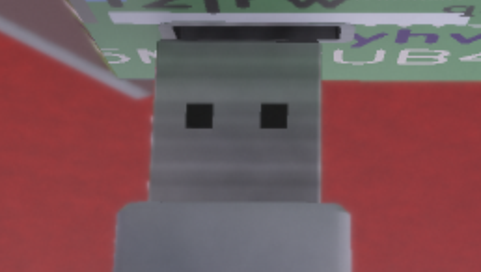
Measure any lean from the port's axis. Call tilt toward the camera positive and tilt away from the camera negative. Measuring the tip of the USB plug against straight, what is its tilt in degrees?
-6°
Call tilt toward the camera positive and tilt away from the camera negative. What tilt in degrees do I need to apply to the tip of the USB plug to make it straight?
+6°
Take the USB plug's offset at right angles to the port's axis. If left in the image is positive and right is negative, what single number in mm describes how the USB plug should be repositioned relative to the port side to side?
-1.3 mm
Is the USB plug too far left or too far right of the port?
left
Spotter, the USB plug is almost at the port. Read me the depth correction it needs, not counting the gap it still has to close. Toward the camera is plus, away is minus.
+1.4 mm
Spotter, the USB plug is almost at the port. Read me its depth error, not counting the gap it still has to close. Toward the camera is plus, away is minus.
-1.4 mm
